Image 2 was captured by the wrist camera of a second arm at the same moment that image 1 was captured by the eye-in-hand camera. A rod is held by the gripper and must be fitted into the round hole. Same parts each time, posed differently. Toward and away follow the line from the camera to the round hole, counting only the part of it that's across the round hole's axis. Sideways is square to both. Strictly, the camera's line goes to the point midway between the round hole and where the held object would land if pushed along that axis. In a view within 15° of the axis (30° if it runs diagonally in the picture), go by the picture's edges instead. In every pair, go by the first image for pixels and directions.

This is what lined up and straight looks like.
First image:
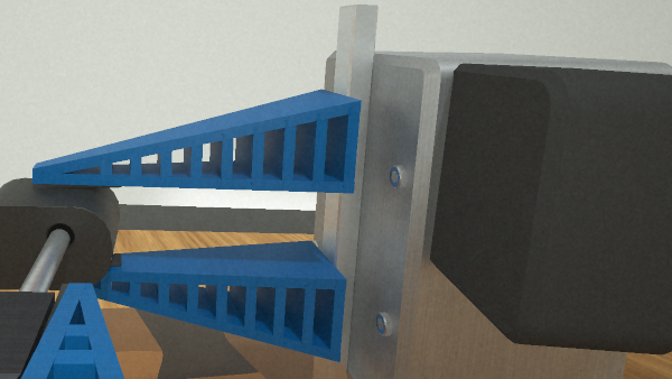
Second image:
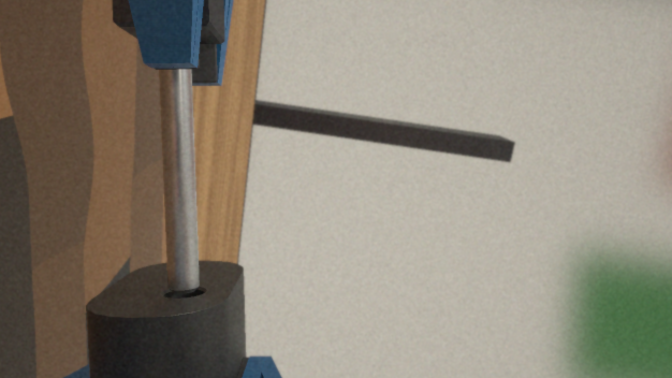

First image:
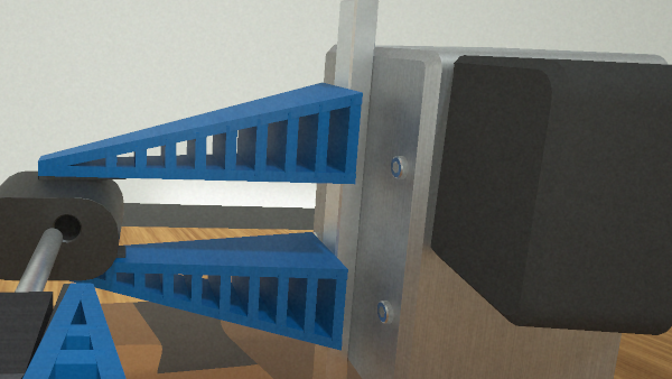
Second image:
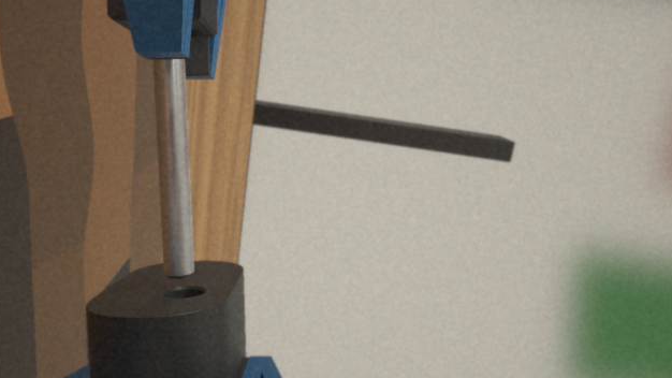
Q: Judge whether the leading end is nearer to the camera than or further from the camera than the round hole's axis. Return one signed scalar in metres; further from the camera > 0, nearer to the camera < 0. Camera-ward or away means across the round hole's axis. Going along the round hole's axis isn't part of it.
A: 0.002
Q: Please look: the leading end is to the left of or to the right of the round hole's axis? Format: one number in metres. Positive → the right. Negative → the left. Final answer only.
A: -0.002
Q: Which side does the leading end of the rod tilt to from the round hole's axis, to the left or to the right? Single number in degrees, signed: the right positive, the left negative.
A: -1
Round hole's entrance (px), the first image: (67, 228)

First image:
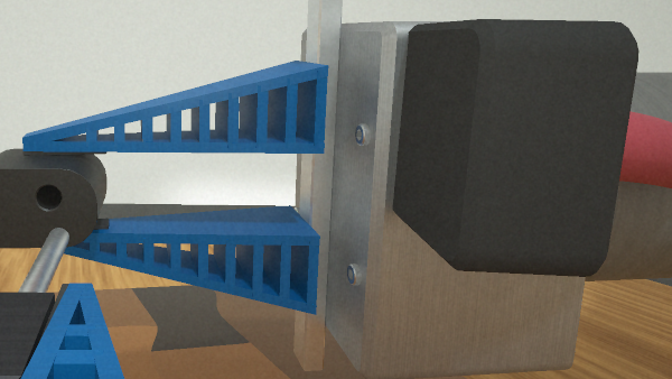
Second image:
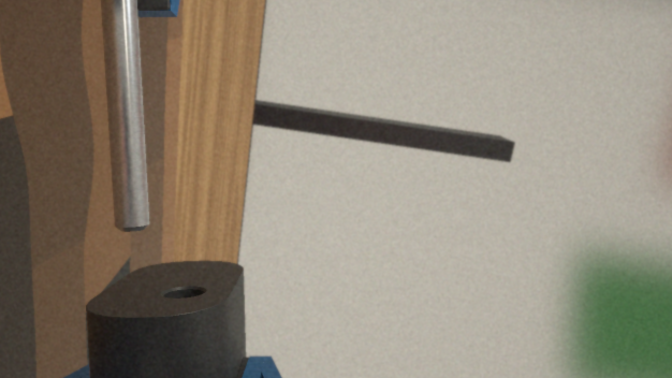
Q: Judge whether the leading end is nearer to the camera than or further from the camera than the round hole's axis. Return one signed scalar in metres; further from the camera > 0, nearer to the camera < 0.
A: 0.003
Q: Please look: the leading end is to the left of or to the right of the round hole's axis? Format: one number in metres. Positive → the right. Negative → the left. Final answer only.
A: 0.006
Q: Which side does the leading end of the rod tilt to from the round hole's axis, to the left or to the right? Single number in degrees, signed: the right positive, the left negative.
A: 0
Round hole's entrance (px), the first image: (48, 198)

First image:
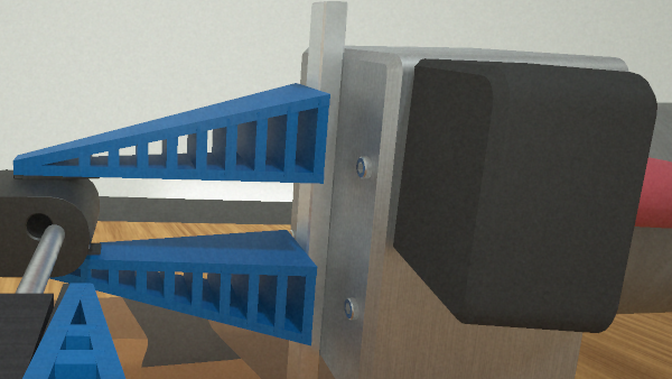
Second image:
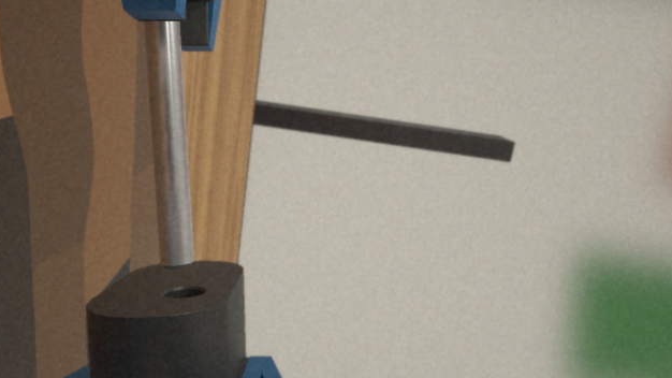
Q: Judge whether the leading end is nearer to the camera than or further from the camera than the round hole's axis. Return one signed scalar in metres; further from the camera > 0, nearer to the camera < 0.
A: -0.002
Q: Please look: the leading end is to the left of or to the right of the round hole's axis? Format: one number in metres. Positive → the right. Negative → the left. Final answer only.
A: 0.004
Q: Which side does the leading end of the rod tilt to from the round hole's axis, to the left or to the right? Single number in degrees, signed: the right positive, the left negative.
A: -1
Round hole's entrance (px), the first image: (39, 226)
